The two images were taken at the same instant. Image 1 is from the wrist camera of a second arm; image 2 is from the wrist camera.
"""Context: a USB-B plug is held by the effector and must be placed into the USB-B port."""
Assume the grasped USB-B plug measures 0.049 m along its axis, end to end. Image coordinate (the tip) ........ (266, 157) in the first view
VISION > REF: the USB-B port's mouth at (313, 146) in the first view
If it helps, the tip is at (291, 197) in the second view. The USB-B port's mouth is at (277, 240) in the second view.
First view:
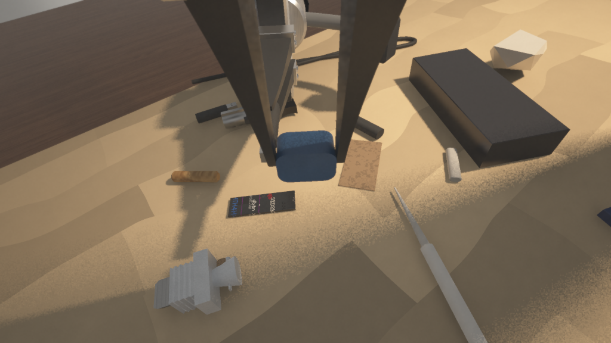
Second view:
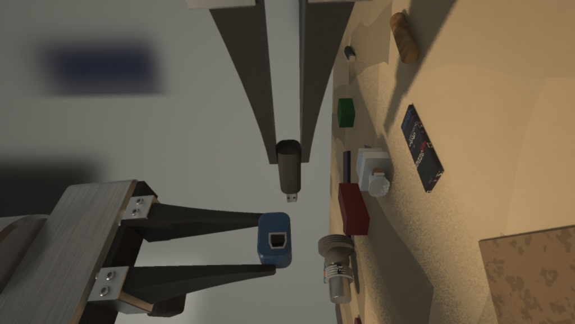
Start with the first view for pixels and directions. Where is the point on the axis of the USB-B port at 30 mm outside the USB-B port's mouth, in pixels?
(311, 114)
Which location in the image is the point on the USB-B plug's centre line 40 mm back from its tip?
(271, 115)
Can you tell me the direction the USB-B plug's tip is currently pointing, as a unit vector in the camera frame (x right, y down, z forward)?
[0.01, 0.74, -0.67]
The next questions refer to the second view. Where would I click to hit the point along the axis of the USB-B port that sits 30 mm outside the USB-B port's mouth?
(273, 215)
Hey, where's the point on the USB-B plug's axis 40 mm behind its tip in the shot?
(289, 158)
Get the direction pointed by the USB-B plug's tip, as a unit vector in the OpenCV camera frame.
[0.04, 0.63, 0.78]
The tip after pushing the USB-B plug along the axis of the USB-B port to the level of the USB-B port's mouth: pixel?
(291, 199)
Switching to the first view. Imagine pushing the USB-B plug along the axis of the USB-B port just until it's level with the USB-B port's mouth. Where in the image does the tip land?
(266, 161)
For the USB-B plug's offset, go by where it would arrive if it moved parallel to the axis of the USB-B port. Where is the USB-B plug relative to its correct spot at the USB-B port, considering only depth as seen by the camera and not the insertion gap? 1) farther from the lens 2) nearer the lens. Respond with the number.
1
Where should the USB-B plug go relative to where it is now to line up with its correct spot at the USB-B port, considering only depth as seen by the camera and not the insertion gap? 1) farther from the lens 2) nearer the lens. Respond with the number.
2
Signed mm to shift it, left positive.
-26 mm
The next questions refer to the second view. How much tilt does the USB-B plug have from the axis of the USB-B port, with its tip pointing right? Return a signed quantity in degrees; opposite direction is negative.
1
